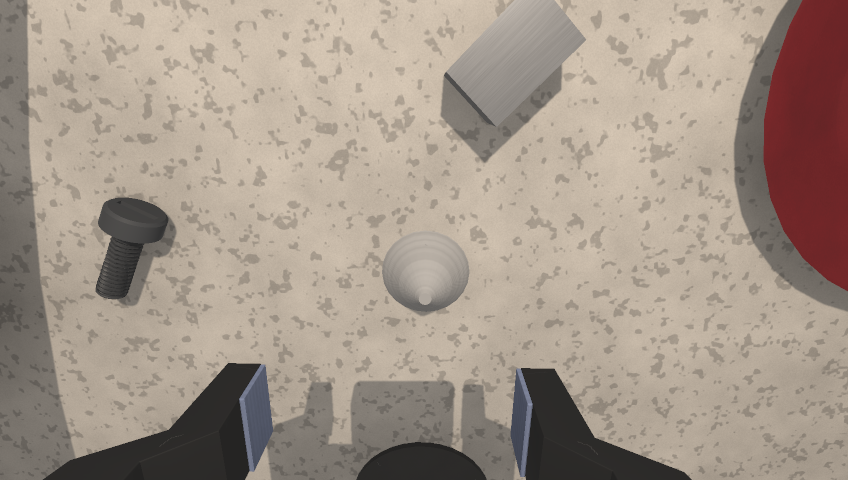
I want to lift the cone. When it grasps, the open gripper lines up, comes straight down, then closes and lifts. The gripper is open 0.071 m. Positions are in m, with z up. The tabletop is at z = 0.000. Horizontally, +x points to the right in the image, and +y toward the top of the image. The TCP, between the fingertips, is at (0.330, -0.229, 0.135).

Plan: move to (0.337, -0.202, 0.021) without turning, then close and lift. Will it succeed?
No
